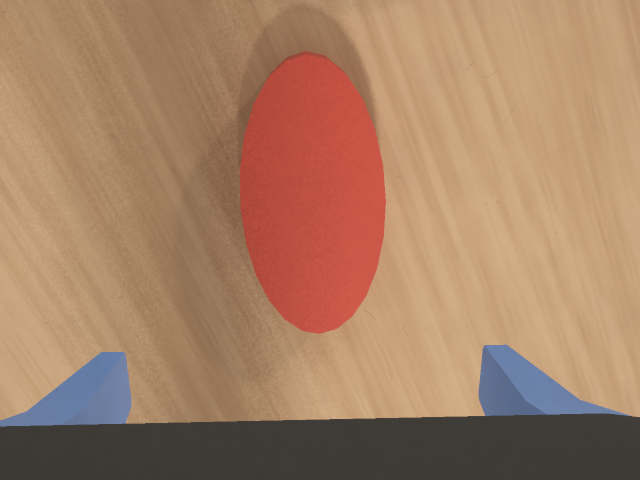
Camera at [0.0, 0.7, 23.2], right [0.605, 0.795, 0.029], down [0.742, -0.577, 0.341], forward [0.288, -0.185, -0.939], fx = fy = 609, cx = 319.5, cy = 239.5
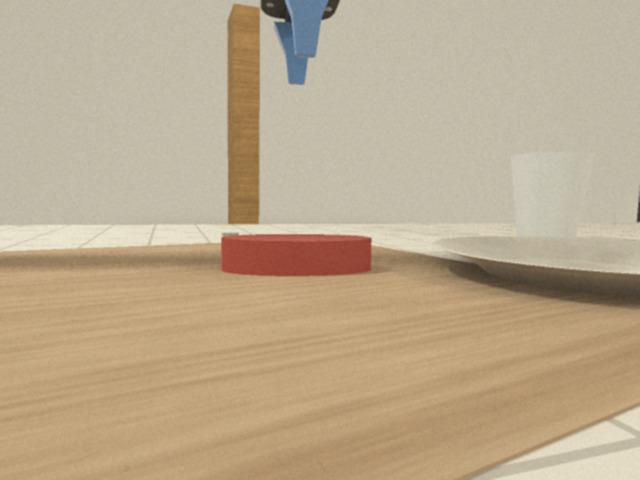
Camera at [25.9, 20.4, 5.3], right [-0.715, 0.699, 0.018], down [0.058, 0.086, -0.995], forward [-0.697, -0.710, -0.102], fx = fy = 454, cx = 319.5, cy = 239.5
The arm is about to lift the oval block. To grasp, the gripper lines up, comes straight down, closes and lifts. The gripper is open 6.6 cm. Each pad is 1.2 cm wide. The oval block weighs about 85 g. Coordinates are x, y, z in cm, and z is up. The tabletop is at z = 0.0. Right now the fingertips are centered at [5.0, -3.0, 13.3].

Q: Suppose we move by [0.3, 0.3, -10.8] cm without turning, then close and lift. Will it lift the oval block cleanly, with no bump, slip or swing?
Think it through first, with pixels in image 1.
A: Open fingertips: [222, 209] and [408, 207]
Their height above the table: 2.6 cm
Way in: clear.
Between the pads: nothing. They close 0.3 cm short of it.
Answer: No

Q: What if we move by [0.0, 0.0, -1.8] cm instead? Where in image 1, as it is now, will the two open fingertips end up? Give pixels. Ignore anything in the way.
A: [150, 332] and [458, 326]

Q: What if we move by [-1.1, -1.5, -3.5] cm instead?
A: [91, 298] and [365, 294]

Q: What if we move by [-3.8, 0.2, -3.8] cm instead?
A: [64, 166] and [355, 163]
